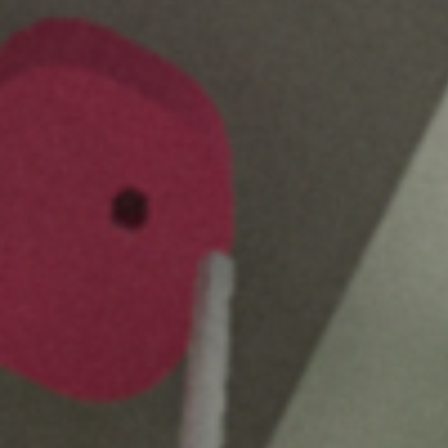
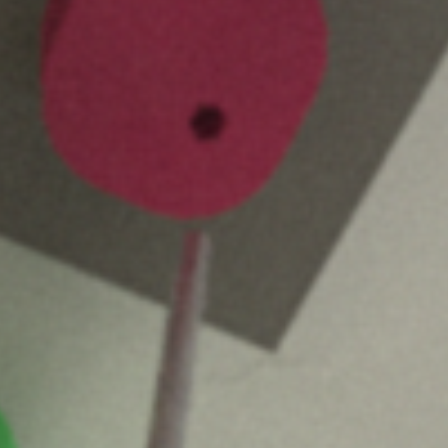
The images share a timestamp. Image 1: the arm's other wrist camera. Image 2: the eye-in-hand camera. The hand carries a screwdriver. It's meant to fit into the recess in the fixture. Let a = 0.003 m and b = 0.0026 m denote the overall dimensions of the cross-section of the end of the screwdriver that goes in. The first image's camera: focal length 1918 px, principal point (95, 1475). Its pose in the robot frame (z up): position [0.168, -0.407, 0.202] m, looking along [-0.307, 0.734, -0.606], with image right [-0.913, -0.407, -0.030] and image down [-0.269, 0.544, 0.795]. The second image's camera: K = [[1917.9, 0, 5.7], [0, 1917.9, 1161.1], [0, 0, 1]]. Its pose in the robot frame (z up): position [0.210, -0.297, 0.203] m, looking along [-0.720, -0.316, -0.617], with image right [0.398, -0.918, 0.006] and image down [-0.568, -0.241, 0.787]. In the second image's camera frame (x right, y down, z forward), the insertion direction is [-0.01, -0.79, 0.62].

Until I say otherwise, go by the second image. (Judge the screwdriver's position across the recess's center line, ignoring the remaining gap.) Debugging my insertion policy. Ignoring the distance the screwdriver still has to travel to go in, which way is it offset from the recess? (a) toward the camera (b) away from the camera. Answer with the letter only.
b
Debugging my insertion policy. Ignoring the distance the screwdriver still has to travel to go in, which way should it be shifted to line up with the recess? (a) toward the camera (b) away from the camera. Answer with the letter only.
a
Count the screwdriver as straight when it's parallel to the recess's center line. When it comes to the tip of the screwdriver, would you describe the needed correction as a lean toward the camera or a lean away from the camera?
Toward
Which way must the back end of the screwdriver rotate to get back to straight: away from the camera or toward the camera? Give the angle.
Away from the camera, 4.1°
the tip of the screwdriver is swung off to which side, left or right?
right
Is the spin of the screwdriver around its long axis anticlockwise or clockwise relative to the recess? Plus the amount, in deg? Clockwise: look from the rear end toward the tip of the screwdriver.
Unclear from this view: probably between 11.0° clockwise and 18.0° anticlockwise. I'd look again from closer, or from another side.
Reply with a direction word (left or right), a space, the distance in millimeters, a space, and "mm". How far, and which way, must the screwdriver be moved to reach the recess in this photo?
right 2.8 mm
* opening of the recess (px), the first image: (129, 211)
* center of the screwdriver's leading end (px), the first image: (214, 268)
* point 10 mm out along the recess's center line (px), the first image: (127, 259)
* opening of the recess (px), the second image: (208, 123)
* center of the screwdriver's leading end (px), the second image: (194, 243)
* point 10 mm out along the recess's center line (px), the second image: (216, 174)
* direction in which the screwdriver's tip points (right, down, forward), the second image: [0.13, -0.75, 0.65]
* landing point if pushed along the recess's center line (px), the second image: (189, 202)
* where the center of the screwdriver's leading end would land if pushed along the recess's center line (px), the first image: (213, 229)
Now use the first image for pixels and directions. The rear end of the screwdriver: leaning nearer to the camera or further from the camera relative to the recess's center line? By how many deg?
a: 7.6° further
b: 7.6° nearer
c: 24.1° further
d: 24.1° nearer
a
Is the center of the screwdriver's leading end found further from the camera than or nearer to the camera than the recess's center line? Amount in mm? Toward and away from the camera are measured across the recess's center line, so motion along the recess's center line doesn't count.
1.4 mm further
